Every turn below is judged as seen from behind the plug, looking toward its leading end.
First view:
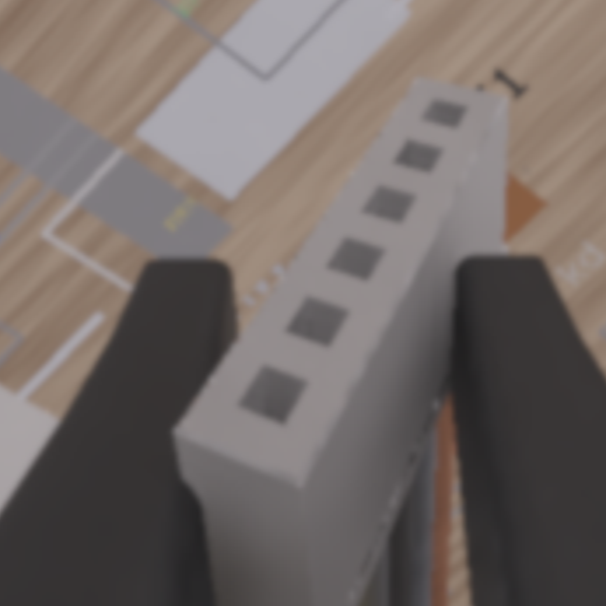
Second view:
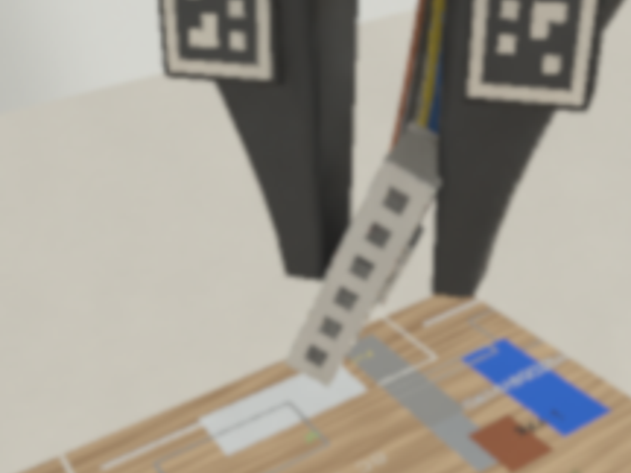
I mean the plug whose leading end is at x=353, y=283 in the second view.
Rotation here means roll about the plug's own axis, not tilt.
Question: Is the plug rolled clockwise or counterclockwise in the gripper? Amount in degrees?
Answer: Counterclockwise, 26 deg

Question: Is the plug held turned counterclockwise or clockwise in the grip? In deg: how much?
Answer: Counterclockwise, 26 deg

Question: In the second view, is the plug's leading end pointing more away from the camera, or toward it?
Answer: Toward
